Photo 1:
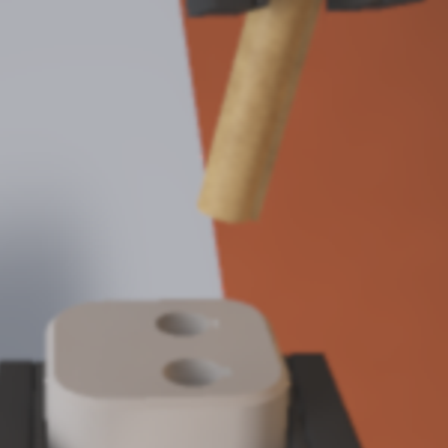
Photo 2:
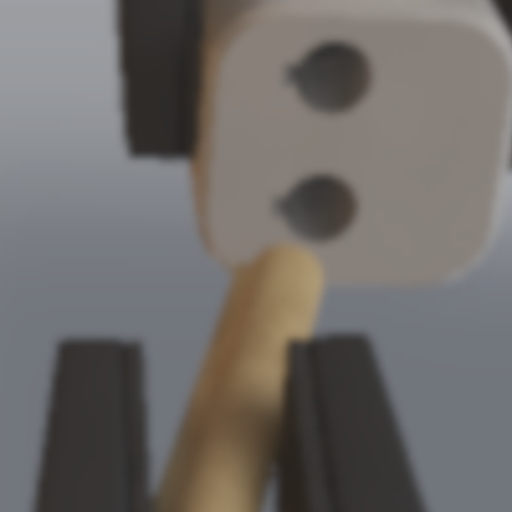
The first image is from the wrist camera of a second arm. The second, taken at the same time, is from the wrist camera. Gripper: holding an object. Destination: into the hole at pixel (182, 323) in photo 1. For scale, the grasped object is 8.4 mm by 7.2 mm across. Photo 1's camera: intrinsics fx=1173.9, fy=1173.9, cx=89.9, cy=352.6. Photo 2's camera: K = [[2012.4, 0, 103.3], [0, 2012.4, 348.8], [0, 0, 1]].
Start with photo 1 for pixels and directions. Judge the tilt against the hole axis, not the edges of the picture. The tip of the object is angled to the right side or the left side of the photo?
It is angled to the left side.
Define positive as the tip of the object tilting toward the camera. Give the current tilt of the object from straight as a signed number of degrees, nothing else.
3
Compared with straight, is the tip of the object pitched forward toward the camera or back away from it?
The tip is pitched forward toward the camera.
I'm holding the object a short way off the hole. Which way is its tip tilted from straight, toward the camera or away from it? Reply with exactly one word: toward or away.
toward
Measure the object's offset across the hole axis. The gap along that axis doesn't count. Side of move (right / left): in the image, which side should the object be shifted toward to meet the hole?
Left
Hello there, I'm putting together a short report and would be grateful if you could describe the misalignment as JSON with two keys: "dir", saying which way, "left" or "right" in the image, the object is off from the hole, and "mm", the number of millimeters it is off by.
{"dir": "right", "mm": 5.1}
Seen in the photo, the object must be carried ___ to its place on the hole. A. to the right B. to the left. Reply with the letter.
B
